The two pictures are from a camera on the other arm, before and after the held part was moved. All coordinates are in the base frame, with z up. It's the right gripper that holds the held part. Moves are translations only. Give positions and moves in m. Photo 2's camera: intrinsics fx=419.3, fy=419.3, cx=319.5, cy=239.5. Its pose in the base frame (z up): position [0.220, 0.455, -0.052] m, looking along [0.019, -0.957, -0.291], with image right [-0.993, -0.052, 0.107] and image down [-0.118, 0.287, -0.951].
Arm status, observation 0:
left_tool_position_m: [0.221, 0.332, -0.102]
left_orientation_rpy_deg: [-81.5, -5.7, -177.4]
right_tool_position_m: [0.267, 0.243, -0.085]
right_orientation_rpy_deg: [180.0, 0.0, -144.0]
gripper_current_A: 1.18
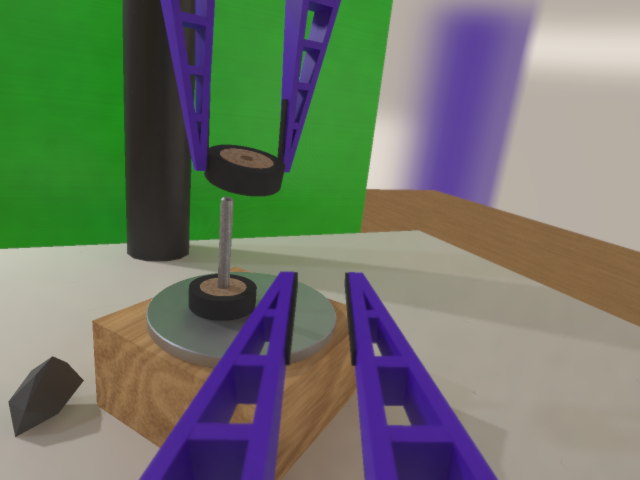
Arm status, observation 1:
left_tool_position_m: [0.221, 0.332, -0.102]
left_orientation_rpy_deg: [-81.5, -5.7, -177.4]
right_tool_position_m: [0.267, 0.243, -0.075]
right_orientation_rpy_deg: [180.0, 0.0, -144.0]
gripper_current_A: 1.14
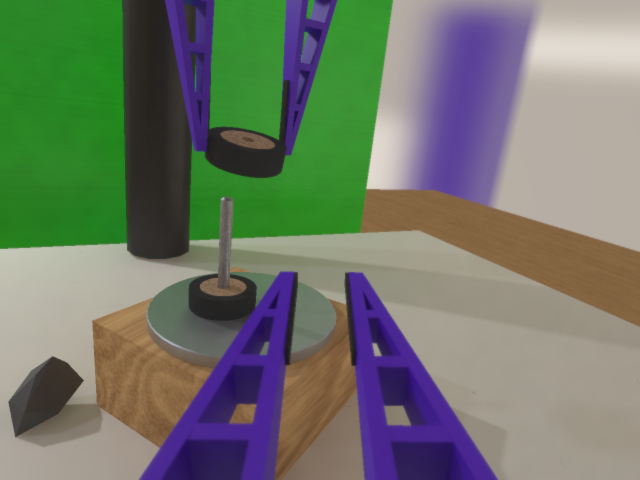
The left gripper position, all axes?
[0.221, 0.332, -0.102]
